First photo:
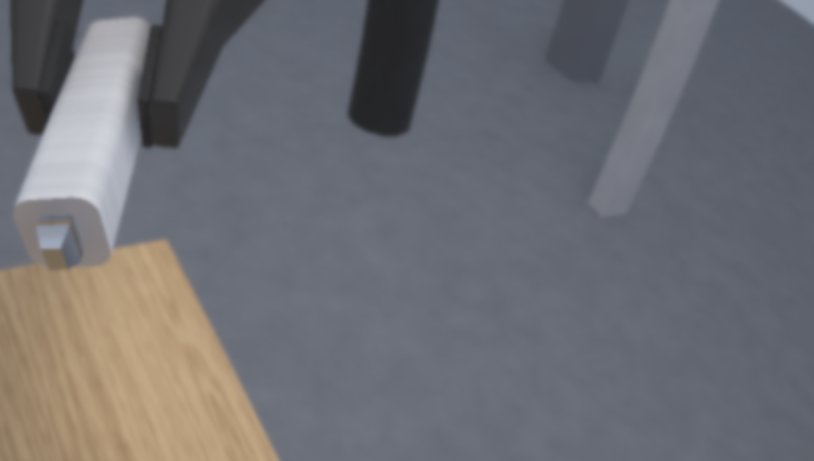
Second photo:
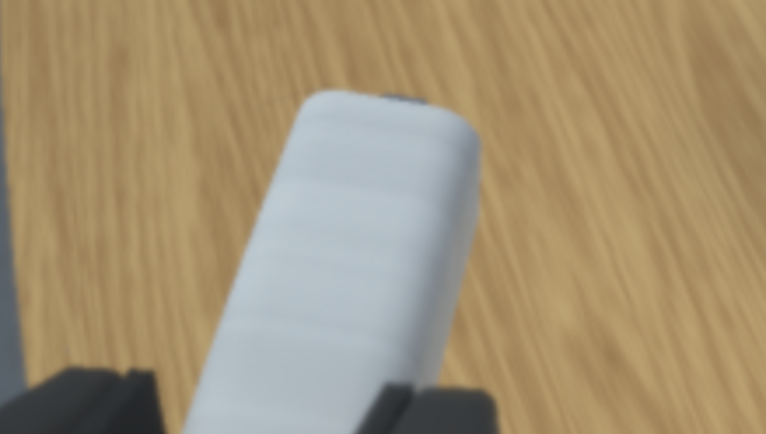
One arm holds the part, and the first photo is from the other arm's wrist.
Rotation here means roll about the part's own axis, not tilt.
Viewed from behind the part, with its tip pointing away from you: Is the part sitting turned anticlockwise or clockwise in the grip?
Clockwise
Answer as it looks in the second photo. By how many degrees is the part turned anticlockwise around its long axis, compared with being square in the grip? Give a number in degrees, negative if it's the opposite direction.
-12
